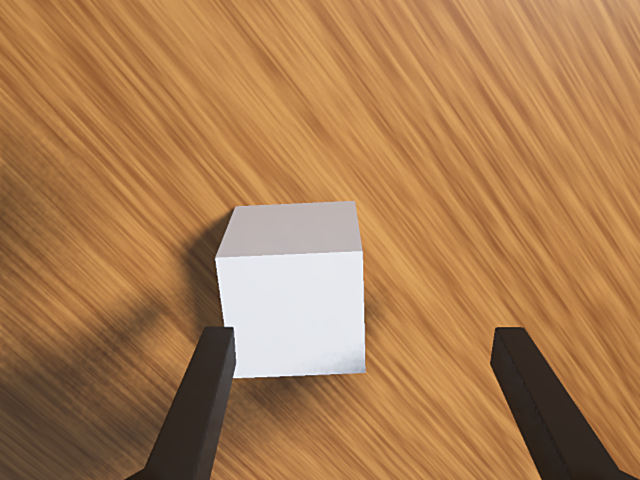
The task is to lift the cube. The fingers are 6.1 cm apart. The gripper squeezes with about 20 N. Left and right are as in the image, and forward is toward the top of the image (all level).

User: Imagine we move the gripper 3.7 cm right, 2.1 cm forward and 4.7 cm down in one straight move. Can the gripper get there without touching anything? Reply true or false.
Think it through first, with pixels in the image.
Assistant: Path of the gripper's tip: (363, 346) to (479, 197)
Height above the table: 5.5 cm to 0.8 cm
After 2.4 cm, a finger hits the cube at (271, 300).
Answer: false
